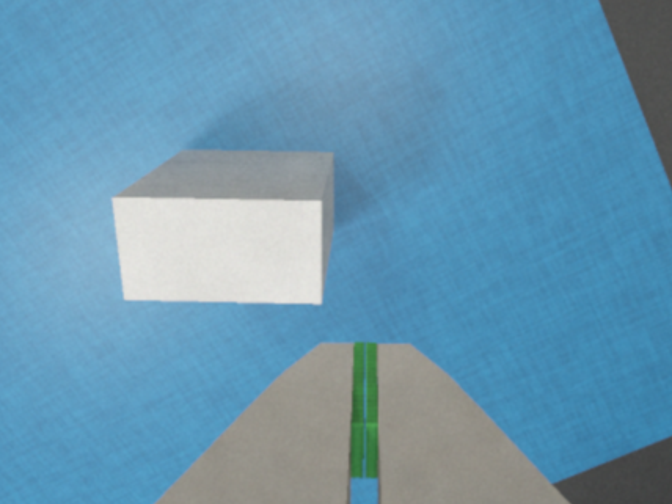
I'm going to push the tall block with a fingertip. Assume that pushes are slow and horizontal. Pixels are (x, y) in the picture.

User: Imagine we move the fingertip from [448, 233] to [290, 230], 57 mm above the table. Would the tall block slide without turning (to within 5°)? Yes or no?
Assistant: Yes
